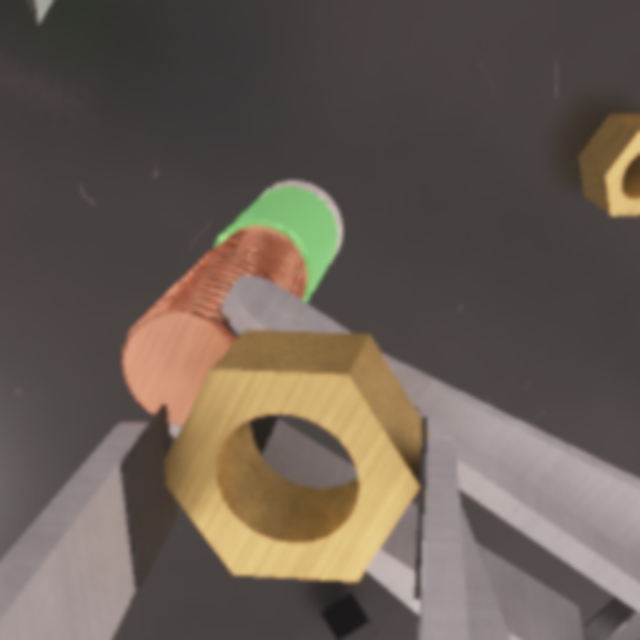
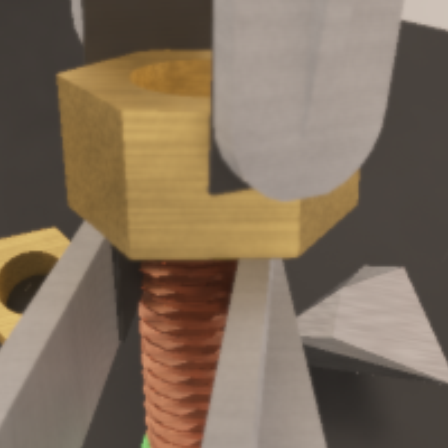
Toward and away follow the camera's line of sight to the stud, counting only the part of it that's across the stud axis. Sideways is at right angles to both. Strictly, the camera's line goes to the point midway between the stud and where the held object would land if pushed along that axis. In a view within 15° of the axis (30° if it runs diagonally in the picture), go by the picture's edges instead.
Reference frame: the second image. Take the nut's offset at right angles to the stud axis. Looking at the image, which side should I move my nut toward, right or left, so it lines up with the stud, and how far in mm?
Left, 3.4 mm

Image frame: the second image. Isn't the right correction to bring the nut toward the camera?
No

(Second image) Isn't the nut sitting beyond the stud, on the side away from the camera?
No

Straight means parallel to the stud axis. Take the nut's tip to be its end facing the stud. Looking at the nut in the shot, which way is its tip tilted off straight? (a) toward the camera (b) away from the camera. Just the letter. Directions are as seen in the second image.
a

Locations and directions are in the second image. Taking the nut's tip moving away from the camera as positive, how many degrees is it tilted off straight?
-2.9°
